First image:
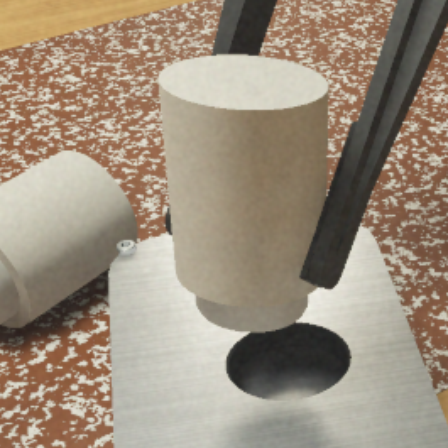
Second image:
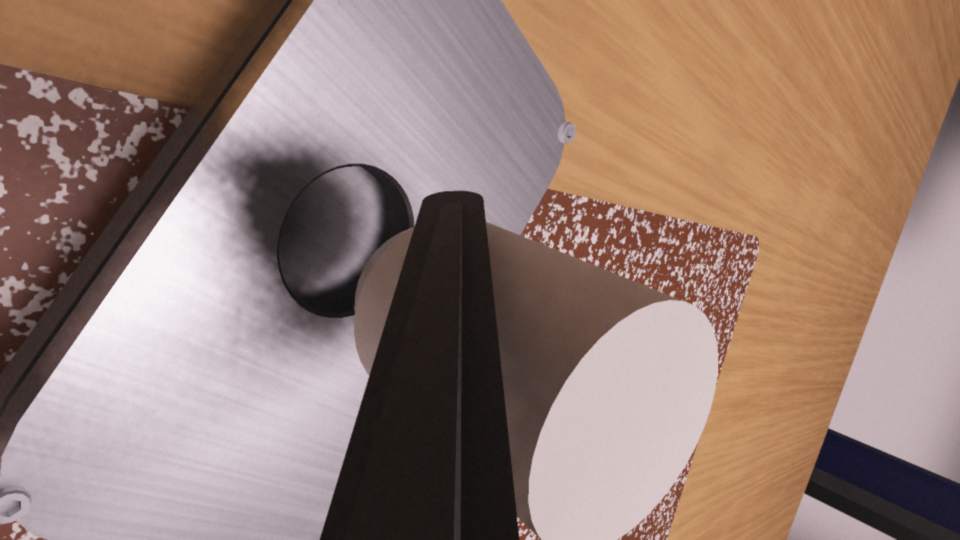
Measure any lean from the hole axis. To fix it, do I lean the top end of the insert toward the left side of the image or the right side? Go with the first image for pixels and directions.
Left side

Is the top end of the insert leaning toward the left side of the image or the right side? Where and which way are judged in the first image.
Right side

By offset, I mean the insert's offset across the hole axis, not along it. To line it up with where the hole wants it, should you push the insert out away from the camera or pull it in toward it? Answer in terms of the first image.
Pull in

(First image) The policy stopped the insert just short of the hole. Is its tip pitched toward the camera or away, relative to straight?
Its tip is pitched toward the camera.

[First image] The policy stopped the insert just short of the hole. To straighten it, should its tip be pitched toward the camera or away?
Its tip should be pitched away from the camera.

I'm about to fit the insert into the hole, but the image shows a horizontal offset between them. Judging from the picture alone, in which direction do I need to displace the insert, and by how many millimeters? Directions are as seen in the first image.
Right, 6.9 mm.

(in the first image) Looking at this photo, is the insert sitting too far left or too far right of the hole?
It's sitting too far left.
